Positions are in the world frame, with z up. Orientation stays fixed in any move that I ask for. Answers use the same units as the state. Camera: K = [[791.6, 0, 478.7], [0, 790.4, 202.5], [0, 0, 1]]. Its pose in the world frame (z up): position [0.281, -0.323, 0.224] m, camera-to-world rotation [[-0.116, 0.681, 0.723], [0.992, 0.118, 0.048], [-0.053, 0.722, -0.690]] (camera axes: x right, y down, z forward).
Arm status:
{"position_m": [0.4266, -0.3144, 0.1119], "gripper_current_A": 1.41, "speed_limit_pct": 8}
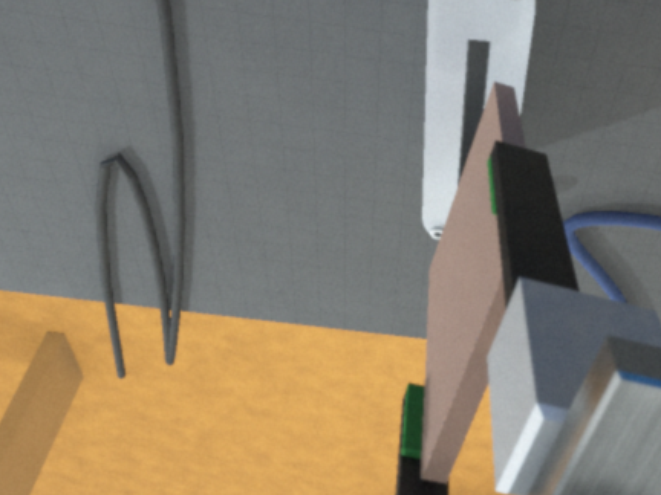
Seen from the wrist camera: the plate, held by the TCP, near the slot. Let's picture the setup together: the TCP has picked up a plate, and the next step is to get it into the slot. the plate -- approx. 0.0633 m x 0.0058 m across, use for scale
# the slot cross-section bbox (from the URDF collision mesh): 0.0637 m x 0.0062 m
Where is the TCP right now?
[0.4266, -0.3144, 0.1119]
